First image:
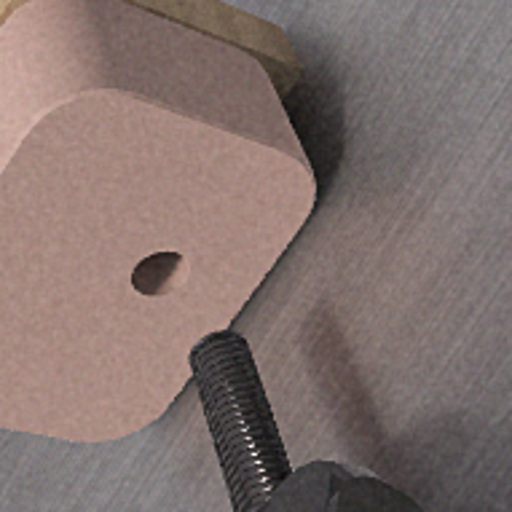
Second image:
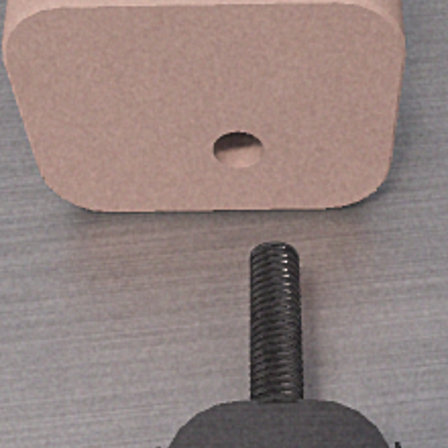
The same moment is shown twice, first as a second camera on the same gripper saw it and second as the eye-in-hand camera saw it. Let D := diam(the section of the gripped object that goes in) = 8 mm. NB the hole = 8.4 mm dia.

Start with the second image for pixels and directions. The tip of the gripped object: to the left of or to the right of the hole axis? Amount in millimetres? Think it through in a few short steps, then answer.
Tip at x=274, y=255, hole at x=238, y=150
Gap along the axis ≈ 20.6 mm
Pushed straight in, it lands at x=272, y=151
Its miss has a component of 34.1 px right
Scale that way ≈ 6.13 px/mm
Offset = 34.1 / 6.13 = 5.6 mm
So: 5.6 mm right
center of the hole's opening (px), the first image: x=160, y=274
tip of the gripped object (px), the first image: x=218, y=350
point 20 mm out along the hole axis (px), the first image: x=191, y=376
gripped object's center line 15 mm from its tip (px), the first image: x=247, y=439
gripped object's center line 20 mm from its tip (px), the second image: x=276, y=367
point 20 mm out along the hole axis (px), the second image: x=238, y=250
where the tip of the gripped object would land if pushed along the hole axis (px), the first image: x=184, y=246

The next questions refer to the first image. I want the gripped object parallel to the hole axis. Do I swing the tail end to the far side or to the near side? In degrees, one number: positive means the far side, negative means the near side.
0
